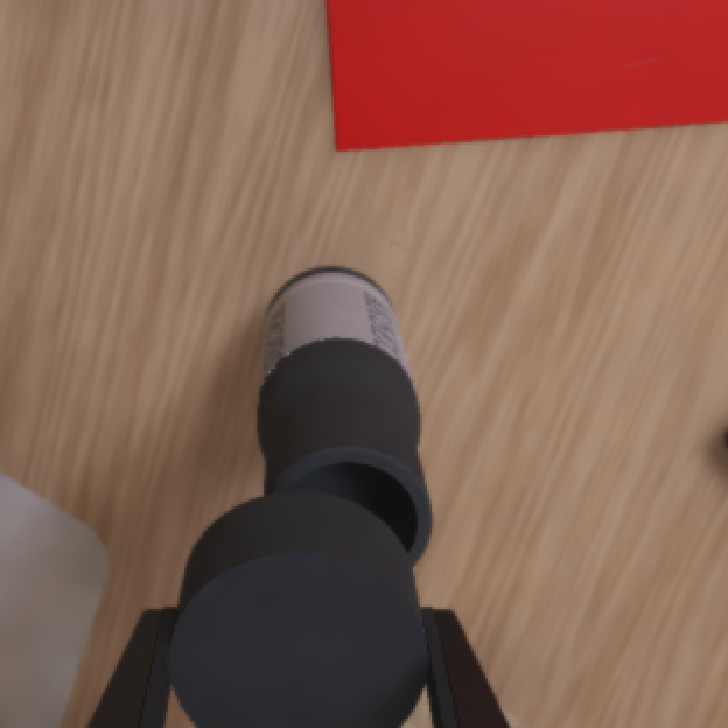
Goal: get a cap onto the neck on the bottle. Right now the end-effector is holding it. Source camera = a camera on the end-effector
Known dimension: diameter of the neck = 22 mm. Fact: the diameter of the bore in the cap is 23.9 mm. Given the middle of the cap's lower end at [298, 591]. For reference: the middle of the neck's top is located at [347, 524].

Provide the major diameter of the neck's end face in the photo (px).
165 px
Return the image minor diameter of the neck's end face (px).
143 px
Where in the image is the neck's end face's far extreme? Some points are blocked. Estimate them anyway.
[349, 595]
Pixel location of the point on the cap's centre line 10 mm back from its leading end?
[298, 656]
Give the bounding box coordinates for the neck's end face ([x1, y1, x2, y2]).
[265, 451, 429, 595]
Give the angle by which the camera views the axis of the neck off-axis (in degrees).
36°
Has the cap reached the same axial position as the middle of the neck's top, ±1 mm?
No
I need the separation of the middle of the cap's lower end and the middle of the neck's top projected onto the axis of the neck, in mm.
7.8 mm
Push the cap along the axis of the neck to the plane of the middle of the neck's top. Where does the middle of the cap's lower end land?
[298, 548]
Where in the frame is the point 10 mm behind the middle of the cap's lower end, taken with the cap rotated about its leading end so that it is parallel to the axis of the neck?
[298, 656]
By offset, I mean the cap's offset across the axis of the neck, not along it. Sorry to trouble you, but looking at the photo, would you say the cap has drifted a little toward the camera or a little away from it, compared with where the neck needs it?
away
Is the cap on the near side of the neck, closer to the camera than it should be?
No
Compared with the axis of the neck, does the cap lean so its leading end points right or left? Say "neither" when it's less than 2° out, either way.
neither
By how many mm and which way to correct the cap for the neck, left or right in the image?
6.4 mm right
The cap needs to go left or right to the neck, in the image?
Right
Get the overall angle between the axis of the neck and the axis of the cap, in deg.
0°
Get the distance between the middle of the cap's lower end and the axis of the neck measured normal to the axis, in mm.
7.1 mm
